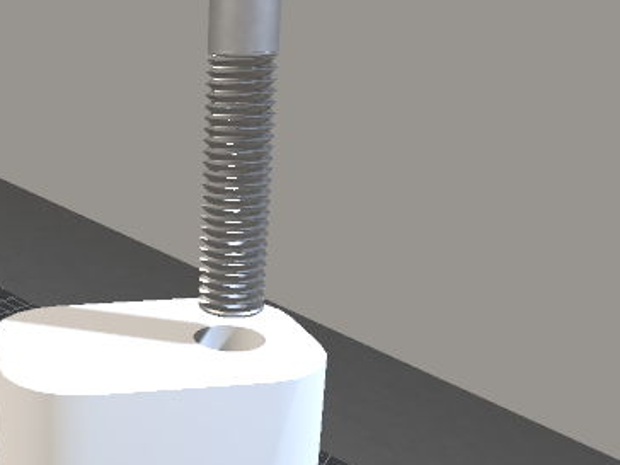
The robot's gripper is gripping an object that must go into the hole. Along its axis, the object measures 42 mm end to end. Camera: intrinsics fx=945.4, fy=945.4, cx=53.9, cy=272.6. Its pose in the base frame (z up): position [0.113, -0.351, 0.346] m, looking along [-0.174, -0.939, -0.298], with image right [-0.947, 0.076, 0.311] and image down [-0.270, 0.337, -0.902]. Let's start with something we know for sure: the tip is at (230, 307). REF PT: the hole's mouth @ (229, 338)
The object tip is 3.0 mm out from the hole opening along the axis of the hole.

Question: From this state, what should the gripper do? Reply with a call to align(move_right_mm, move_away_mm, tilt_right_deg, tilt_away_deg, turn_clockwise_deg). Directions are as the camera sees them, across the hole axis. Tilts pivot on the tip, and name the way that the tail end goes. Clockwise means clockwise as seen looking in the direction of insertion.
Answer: align(0.0, 0.0, 0, 0, 0)
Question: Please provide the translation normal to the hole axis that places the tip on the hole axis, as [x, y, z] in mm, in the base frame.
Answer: [0.0, 0.0, 0.0]
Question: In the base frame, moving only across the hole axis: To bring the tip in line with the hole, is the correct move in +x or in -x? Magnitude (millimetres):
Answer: 0 mm
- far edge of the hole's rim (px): (229, 325)
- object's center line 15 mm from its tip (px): (238, 141)
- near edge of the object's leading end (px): (230, 318)
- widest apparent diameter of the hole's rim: 72 px
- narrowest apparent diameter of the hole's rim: 26 px
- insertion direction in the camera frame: [0.01, 0.95, 0.31]
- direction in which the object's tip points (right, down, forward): [0.01, 0.95, 0.31]
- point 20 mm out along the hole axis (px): (239, 118)
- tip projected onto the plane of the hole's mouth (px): (229, 338)
